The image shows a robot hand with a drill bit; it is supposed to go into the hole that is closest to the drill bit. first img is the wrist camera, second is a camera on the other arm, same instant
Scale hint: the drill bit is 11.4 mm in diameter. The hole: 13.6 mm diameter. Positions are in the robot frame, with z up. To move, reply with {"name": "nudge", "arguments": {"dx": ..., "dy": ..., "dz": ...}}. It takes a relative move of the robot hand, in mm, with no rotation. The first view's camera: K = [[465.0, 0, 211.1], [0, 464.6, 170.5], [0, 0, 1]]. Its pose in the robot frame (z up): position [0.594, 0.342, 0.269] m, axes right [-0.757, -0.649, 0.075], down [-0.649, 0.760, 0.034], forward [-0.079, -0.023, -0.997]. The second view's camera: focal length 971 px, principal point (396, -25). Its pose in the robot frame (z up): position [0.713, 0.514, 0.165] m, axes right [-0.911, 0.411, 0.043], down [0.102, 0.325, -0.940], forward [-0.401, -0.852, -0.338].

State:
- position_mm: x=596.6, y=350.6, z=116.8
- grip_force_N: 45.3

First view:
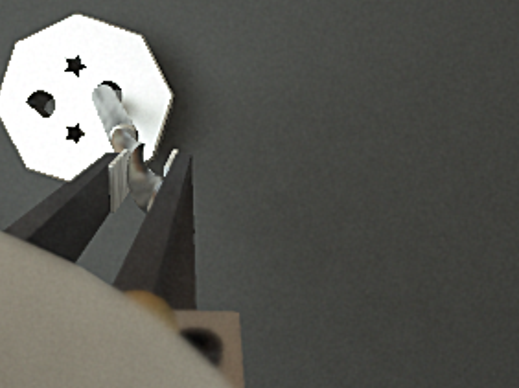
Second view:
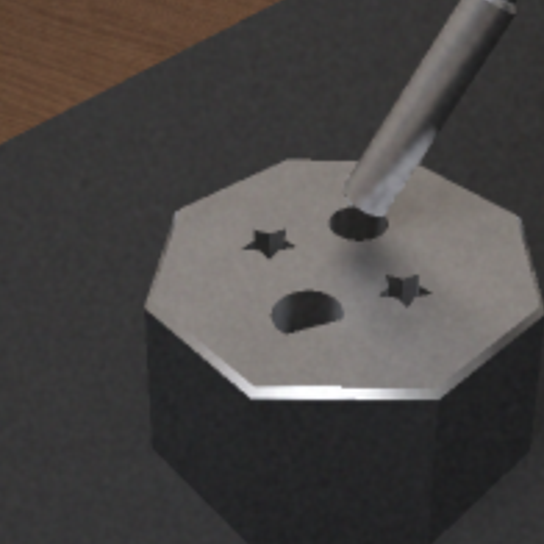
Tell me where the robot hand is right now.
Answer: x=596.6, y=350.6, z=116.8
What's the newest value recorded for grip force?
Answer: 45.3 N
